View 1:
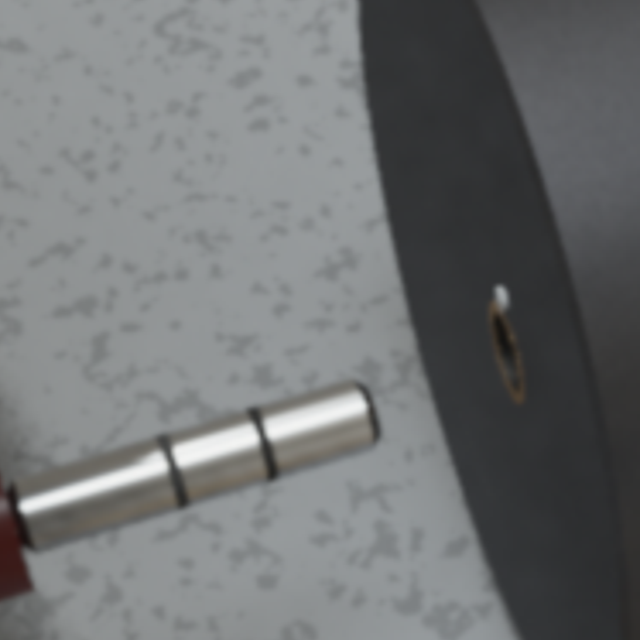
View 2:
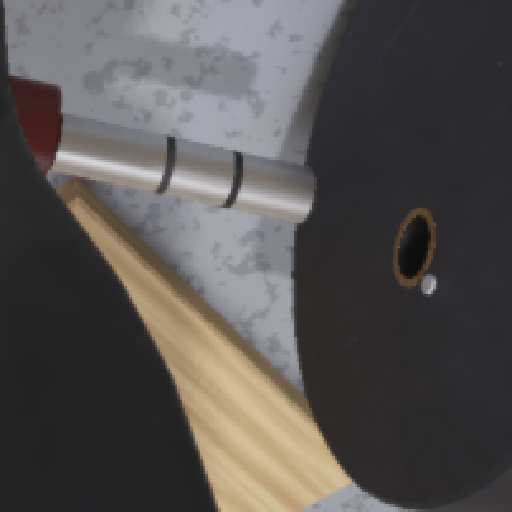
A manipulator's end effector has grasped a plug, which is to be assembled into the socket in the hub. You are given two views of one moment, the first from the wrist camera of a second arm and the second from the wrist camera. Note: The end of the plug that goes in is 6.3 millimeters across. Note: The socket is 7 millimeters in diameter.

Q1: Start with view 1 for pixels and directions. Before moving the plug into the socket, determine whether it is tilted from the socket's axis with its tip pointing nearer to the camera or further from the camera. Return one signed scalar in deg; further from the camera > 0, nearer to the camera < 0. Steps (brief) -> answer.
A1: If it were straight, the plug would be seen about 83° from end-on
It's seen about 82° from end-on
Its rear end leans 83 - 82 = 1° nearer to the camera, so its tip points further from the camera
Final answer: 1
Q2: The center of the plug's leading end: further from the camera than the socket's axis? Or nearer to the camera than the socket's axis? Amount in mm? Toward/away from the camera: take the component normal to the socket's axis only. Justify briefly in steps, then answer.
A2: View 1: tip at [372, 410], socket at [506, 352]
View 2: tip at [311, 196], socket at [414, 247]
Let g be the gap along the axis, d the offset away from view 1's camera, and s the offset downward in view 1
s ≈ 1.8 mm
In view 1 it looks 11.9 mm out along the axis: 0.98 g + 0.19 d = 11.9
In view 2 it looks -2.8 mm across the axis (down is positive): -0.96 d + 0.27 s = -2.8
Solving: g = 11.5 mm, d = 3.4 mm
Final answer: 3.4 mm further
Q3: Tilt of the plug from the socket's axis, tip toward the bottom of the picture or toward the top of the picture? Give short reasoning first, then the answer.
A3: Tip at [372, 410]
20 mm back along its center line: [136, 482]
If it were straight, that would be at [133, 474]
The difference has a component of 8.6 px toward the bottom of the picture
At about 12.42 px/mm, that's 8.6 / 12.42 = 0.7 mm
Its rear end leans asin(0.7 / 20) = 2° that way, so its tip points toward the top of the picture
Final answer: up
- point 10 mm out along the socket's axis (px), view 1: [389, 383]
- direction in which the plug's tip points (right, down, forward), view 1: [0.93, -0.29, 0.23]
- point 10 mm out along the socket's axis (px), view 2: [328, 227]
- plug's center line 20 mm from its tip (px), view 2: [135, 158]
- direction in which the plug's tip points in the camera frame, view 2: [0.97, 0.21, 0.10]
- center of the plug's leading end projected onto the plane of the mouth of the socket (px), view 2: [408, 219]
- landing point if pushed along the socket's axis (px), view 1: [504, 375]
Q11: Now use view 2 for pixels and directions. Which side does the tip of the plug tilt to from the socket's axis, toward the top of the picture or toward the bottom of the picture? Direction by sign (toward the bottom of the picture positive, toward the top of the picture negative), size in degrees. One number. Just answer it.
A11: -1
